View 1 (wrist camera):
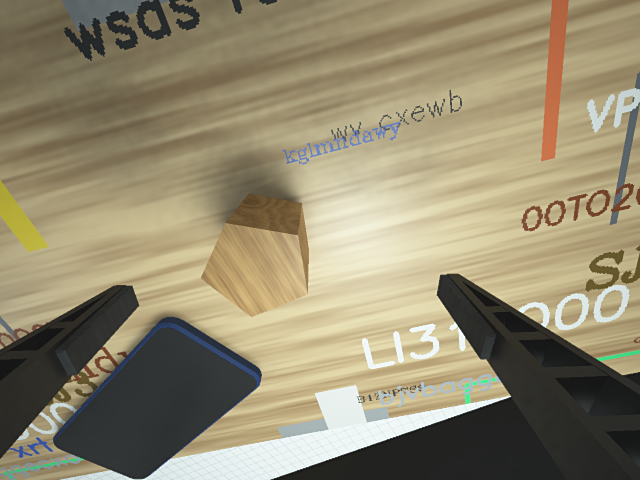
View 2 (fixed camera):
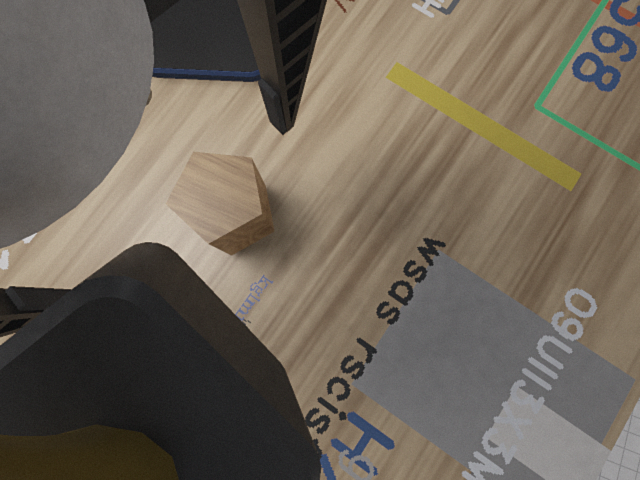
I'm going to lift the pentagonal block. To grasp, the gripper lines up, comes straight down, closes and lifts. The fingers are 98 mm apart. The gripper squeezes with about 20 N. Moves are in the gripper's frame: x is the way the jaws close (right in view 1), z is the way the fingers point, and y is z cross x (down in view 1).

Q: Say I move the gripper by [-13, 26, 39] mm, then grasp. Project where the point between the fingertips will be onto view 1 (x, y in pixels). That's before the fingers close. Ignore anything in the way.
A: [271, 290]

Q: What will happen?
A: A finger catches its edge, and pushes it aside.

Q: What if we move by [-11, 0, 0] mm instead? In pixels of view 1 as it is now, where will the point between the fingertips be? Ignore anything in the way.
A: [255, 290]

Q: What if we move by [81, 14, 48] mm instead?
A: [458, 253]
